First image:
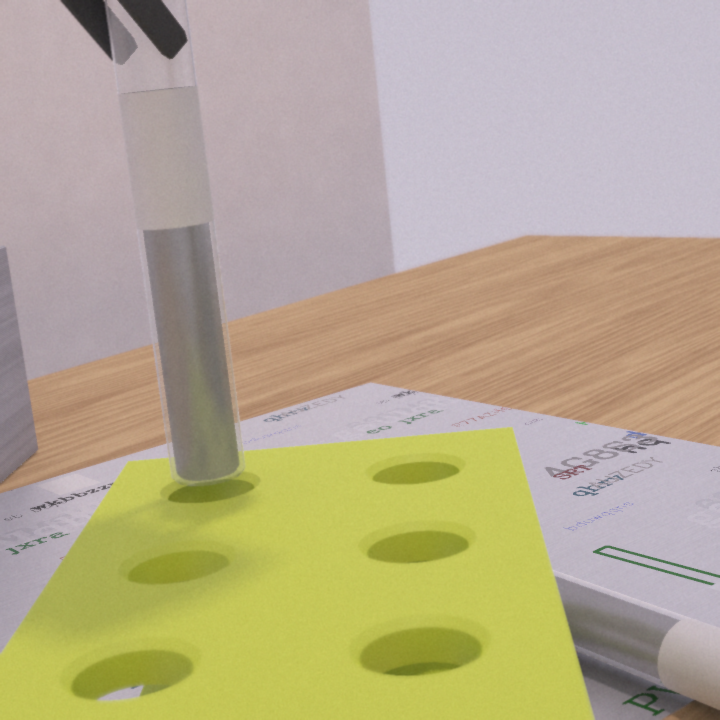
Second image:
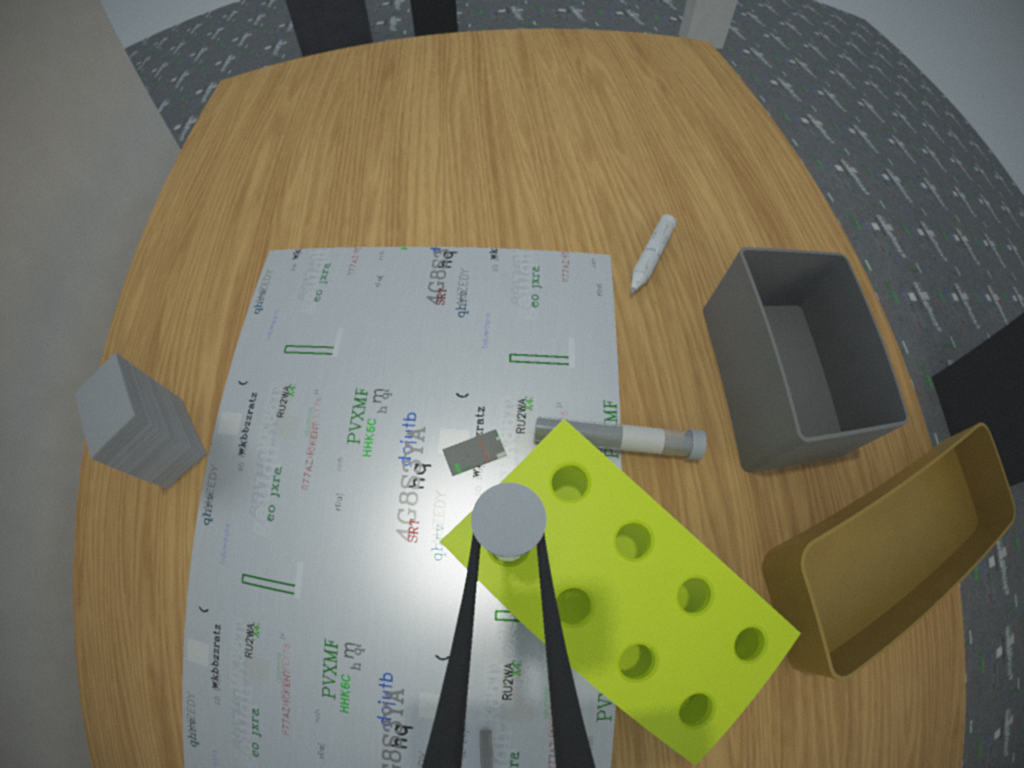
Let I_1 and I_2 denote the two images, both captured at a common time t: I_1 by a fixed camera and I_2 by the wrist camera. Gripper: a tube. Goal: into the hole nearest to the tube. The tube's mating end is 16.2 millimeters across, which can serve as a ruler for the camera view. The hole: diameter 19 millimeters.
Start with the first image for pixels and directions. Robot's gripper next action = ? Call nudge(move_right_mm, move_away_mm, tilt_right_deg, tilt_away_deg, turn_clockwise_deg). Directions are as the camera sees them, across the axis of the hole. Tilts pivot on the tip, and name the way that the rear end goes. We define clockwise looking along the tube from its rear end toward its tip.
nudge(0.0, 0.0, 0, 0, 0)

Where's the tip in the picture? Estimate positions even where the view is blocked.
(209, 475)

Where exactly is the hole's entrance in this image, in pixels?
(210, 486)

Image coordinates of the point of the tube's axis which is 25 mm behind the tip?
(194, 363)

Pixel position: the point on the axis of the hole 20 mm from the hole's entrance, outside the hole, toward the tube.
(198, 397)

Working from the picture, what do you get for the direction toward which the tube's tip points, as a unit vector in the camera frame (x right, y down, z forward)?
[0.10, 0.97, 0.22]

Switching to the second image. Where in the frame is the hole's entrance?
(508, 545)

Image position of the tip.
(508, 544)

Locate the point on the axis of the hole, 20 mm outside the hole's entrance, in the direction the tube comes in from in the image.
(508, 542)

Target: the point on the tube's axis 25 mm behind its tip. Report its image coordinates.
(508, 541)

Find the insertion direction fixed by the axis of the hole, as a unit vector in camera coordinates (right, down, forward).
[0.00, 0.40, 0.92]

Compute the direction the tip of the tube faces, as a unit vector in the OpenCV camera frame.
[0.00, 0.40, 0.92]

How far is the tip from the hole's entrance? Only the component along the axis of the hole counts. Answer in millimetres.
3 mm

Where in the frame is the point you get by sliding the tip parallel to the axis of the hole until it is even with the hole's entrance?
(508, 545)

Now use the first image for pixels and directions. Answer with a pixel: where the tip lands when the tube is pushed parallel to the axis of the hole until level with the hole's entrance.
(210, 486)
